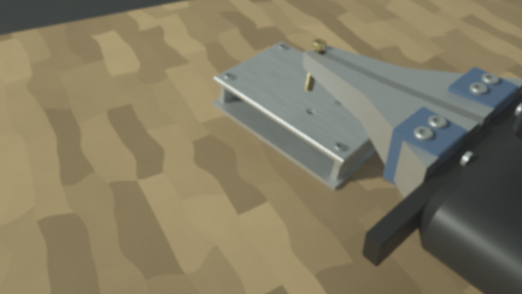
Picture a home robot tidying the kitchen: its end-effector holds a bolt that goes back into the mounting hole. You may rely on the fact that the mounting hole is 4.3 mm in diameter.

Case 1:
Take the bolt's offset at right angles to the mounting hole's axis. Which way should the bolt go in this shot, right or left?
It should go right.
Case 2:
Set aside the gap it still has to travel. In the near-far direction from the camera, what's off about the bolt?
It's too far from the camera.
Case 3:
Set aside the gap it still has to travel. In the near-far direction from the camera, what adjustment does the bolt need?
Move it nearer the camera.
